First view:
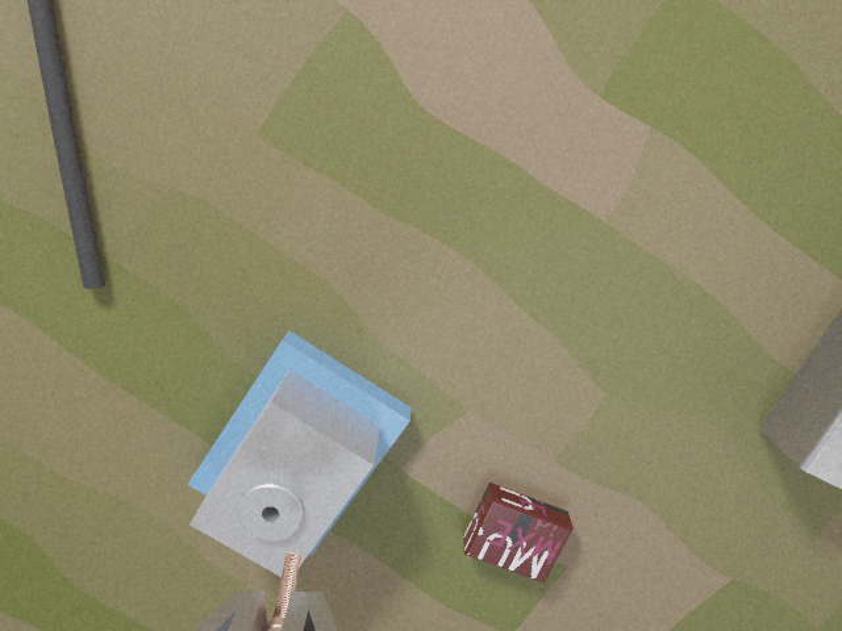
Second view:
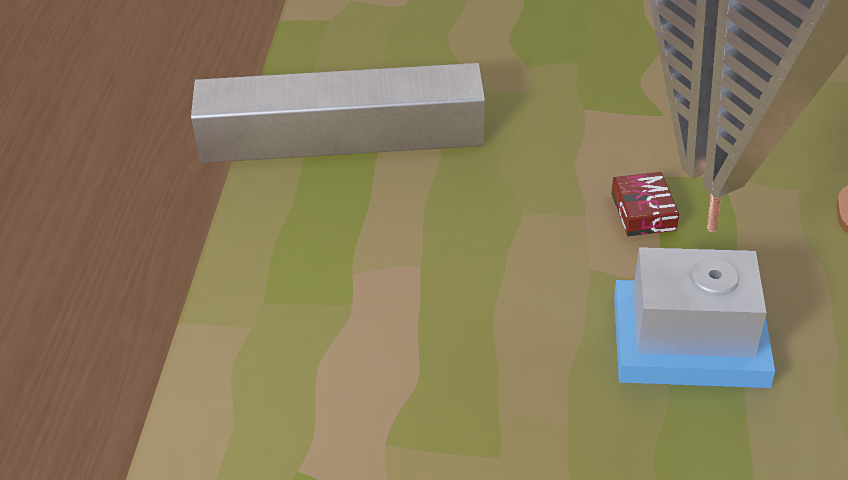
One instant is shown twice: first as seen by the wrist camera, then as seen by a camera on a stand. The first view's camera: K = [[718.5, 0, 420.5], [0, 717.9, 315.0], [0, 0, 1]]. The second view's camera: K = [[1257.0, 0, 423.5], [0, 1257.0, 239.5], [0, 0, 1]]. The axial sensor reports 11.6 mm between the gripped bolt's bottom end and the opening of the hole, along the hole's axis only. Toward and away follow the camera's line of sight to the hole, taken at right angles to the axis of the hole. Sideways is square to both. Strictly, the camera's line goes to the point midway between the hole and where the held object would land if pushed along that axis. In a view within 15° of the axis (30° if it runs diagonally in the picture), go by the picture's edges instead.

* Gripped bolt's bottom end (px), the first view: (293, 557)
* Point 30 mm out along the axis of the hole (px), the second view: (730, 197)
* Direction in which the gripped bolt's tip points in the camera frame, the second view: [0.06, 0.76, 0.65]

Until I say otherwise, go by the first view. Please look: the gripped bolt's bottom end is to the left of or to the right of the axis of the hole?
Right

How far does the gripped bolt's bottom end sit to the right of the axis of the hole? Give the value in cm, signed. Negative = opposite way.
+0.72
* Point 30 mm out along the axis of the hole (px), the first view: (232, 610)

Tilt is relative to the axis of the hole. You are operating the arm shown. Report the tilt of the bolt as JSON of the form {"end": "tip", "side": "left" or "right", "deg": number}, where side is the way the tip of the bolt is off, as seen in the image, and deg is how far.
{"end": "tip", "side": "left", "deg": 4.0}

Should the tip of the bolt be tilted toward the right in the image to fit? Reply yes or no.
yes
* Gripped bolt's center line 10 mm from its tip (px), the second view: (715, 201)
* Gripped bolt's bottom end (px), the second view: (711, 228)
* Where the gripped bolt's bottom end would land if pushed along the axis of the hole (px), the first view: (303, 524)
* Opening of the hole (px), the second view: (715, 274)
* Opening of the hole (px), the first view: (270, 514)
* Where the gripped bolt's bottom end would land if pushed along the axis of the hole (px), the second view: (706, 257)
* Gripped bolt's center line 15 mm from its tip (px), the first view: (283, 609)
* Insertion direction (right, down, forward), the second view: [0.02, 0.72, 0.69]
